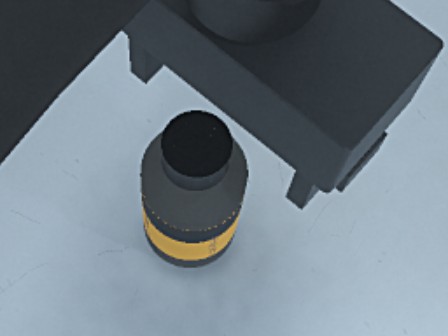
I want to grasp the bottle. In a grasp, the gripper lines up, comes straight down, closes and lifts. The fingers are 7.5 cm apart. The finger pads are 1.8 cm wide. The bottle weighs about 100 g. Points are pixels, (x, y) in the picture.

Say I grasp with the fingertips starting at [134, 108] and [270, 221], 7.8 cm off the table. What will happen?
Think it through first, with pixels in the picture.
Way in: clear.
The fingers overlap it by 2.7 cm from their tips.
Width at the pads: 3.7 cm
Once gripped, the pads press on it about 30° from head-on.
Weight: about 100 g
Center of mass: [192, 193], 0.3 cm horizontally from the middle of where it's gripped
The pads can hold that.
Answer: It's held firmly, and lifts cleanly.
